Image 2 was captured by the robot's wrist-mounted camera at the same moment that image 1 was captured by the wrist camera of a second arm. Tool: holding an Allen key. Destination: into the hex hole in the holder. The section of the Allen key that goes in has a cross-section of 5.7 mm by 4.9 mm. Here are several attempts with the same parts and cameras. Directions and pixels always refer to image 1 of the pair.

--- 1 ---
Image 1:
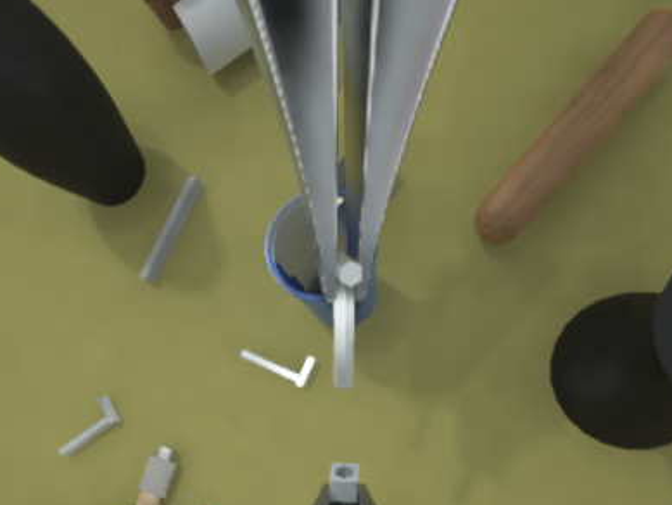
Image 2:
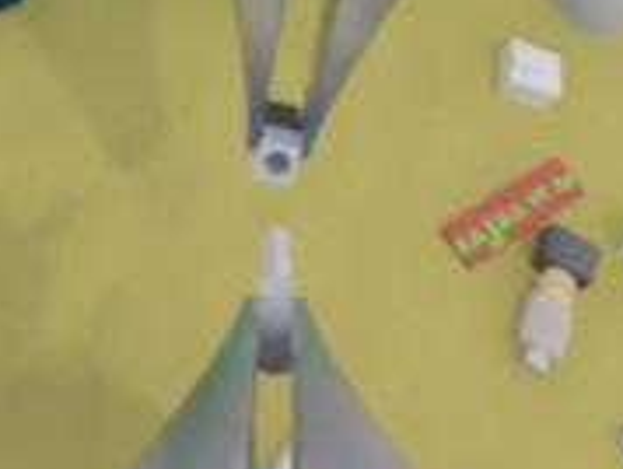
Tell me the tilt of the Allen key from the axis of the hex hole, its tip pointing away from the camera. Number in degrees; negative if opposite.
0
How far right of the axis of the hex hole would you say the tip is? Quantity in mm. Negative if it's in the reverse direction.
0
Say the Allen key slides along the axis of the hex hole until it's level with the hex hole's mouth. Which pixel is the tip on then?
[344, 469]

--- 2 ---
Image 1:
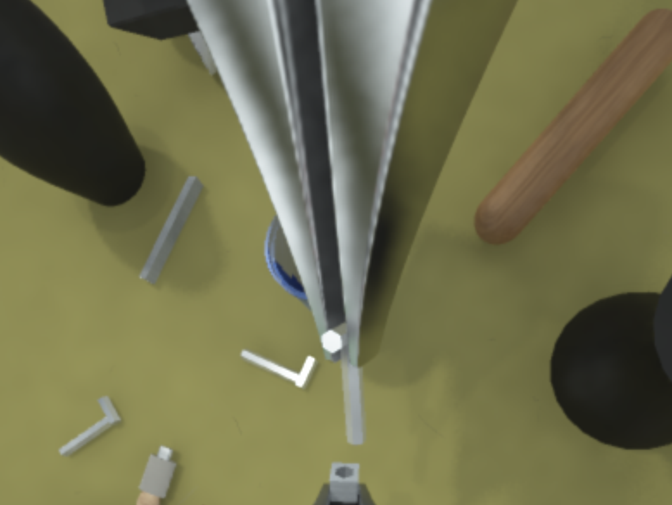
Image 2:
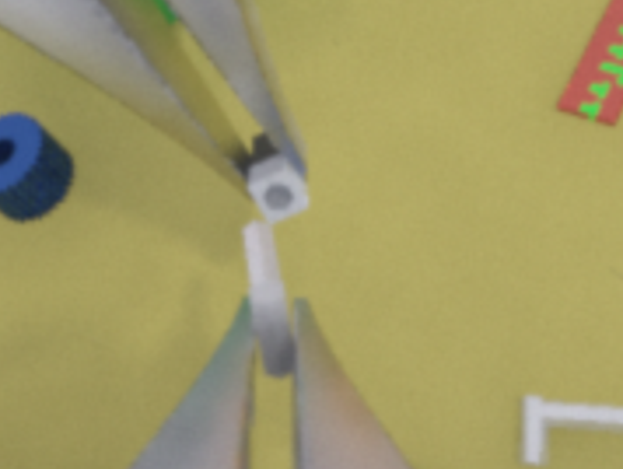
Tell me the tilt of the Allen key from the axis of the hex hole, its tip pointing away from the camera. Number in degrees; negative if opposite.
-6
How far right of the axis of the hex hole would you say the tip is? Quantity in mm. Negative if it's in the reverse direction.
4
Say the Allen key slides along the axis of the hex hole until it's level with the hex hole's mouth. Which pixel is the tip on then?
[356, 473]

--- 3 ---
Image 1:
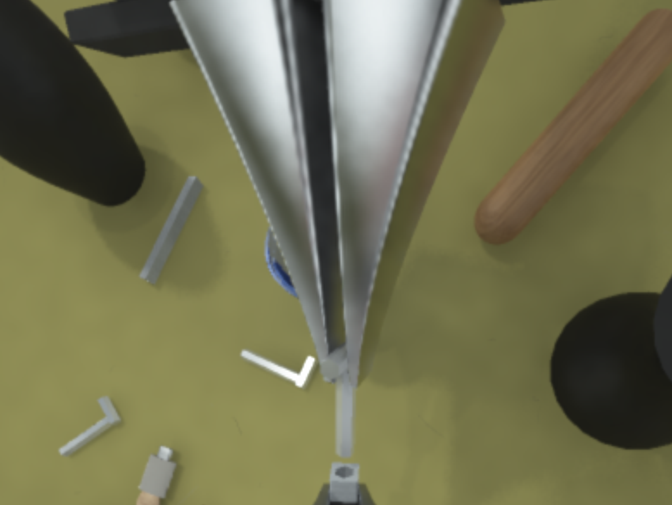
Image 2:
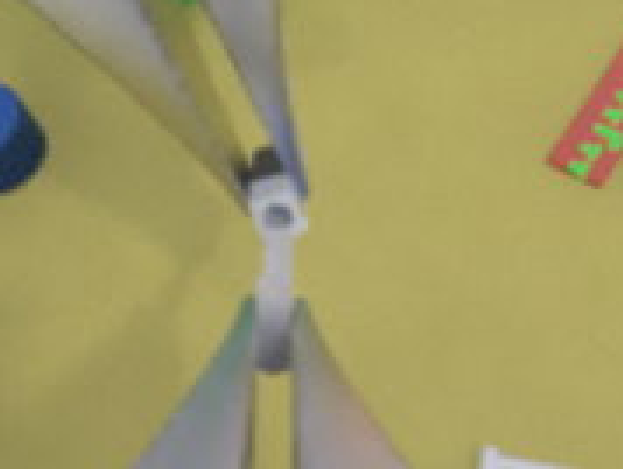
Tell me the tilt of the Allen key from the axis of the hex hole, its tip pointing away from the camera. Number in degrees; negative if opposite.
1
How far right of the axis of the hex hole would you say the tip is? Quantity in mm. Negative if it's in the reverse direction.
0
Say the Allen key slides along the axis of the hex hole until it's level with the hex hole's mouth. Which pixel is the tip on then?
[345, 469]

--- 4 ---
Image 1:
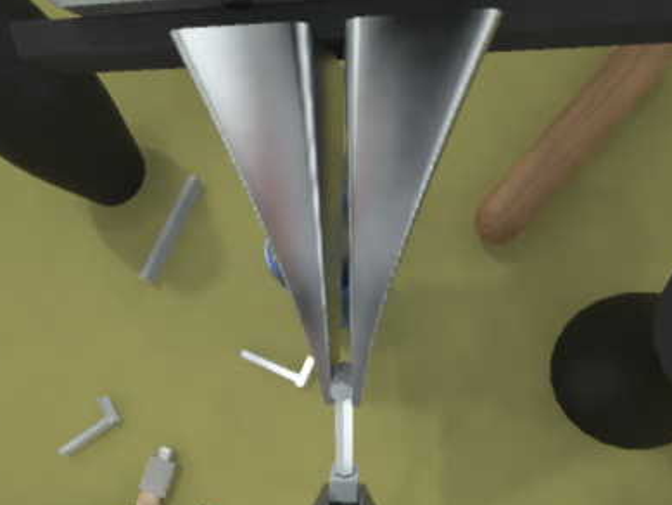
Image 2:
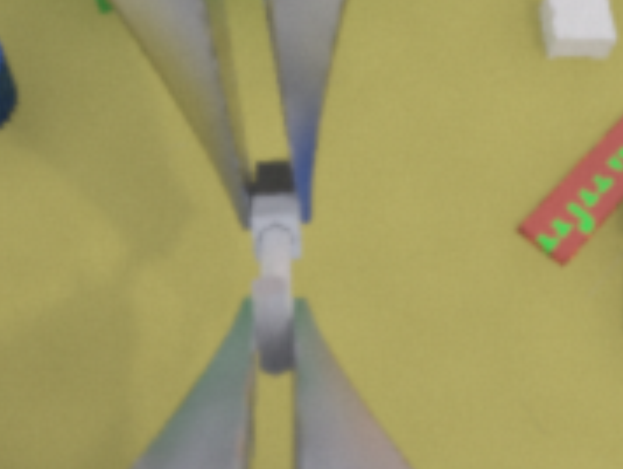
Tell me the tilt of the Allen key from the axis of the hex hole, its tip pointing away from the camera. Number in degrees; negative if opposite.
0
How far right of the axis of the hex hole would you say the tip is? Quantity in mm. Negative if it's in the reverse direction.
0
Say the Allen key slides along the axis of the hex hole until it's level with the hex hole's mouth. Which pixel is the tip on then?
[344, 472]

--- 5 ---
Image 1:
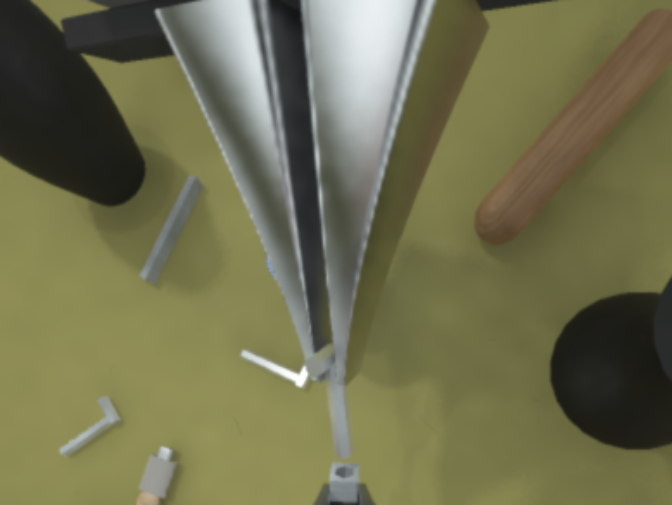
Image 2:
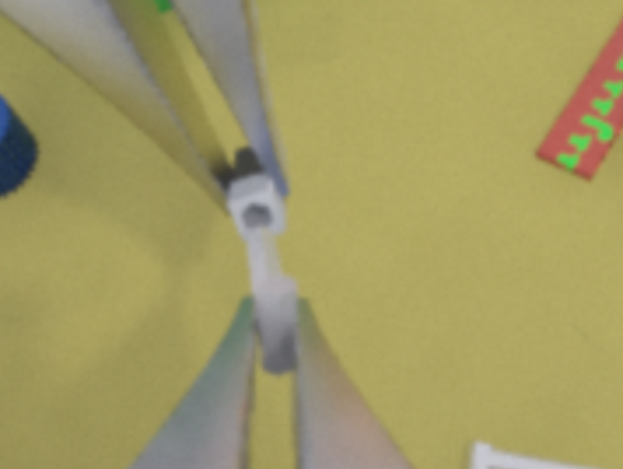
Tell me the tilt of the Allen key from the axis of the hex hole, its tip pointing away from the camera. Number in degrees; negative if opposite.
-2
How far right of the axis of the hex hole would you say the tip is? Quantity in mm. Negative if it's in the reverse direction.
0
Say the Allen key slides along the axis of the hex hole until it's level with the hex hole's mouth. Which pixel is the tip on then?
[344, 469]
